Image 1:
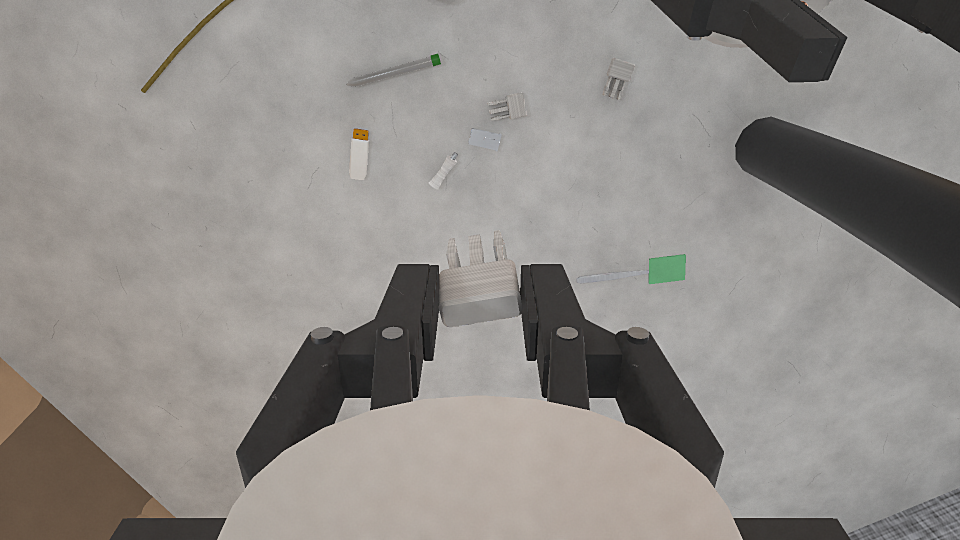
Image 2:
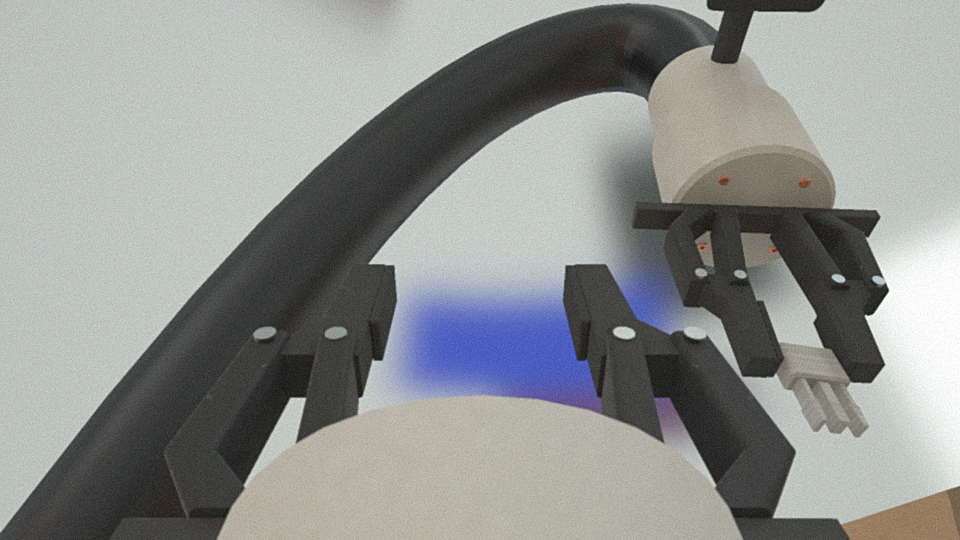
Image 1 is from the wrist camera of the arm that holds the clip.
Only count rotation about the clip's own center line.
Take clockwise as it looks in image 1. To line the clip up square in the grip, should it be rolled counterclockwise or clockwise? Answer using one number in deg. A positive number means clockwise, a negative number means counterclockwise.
+10

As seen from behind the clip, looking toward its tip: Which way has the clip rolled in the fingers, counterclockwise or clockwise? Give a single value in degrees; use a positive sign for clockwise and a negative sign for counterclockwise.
-10

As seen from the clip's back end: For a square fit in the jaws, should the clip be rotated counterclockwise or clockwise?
clockwise

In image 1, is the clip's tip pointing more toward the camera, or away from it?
away
